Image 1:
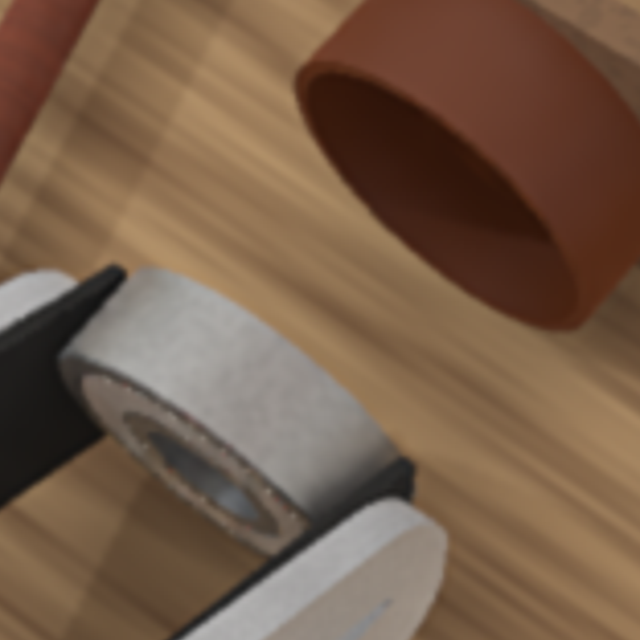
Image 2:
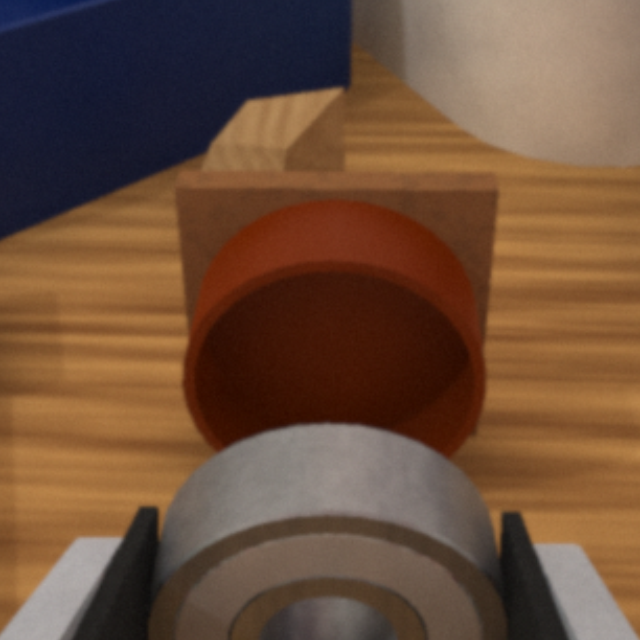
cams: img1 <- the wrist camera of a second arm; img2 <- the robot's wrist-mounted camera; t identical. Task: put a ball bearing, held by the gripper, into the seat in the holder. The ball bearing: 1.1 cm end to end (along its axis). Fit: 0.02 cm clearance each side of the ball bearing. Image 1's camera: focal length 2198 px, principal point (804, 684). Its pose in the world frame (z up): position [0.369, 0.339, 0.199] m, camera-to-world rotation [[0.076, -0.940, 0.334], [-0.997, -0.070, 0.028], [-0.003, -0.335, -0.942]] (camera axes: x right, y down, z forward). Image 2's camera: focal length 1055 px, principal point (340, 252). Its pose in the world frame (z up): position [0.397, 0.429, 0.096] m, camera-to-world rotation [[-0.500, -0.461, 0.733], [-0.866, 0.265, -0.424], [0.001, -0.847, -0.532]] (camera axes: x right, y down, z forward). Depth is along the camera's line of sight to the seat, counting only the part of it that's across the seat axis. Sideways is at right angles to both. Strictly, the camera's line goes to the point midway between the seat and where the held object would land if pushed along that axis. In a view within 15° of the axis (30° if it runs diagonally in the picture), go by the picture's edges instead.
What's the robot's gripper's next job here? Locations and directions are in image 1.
It's lined up and straight, so push it straight in.
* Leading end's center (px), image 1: (275, 389)
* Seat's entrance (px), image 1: (441, 202)
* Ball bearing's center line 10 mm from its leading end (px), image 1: (206, 471)
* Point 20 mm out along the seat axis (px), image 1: (306, 356)
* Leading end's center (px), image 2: (328, 551)
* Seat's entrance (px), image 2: (334, 388)
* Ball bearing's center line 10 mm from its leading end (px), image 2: (328, 639)
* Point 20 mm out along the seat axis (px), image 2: (329, 518)
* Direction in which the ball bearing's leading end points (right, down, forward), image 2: [-0.01, -0.52, 0.85]
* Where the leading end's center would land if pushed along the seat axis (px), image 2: (333, 388)
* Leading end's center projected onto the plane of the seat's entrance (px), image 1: (441, 202)
